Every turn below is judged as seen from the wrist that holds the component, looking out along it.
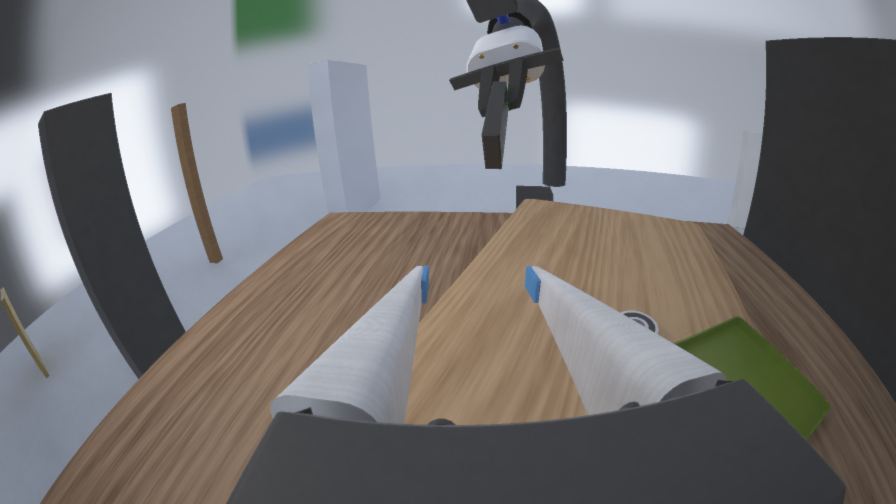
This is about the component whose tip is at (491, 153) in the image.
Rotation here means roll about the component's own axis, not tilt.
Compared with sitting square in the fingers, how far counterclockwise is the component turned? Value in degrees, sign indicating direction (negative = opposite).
16
